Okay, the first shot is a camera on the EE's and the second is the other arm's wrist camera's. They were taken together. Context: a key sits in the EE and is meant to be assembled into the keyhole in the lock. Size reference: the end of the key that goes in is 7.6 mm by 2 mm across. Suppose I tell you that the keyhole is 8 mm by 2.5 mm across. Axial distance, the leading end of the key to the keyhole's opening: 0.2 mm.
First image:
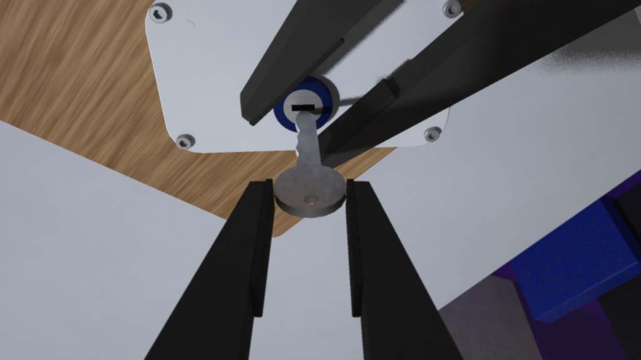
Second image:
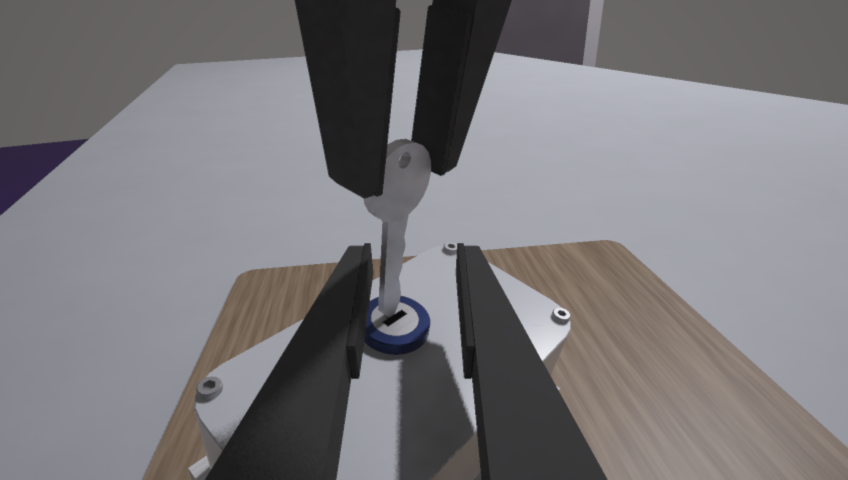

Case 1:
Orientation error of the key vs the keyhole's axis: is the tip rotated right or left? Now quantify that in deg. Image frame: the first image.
0°
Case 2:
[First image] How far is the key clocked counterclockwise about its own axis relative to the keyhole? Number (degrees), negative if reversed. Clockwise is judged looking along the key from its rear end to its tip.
0
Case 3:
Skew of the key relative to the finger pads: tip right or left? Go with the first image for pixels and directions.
left
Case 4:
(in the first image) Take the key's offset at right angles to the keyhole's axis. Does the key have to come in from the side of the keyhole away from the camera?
Yes
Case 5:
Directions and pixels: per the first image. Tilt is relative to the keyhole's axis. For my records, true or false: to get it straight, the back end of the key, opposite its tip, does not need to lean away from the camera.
True
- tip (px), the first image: (303, 113)
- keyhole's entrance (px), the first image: (303, 107)
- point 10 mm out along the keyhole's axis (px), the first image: (304, 121)
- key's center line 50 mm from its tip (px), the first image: (311, 207)
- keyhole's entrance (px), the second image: (394, 318)
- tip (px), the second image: (389, 313)
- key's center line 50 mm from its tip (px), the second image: (400, 151)
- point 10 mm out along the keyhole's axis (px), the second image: (398, 291)
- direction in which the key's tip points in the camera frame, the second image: [-0.09, 0.82, 0.56]
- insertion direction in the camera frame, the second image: [-0.12, 0.81, 0.57]
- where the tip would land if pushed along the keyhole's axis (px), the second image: (389, 314)
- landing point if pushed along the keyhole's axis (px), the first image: (303, 113)
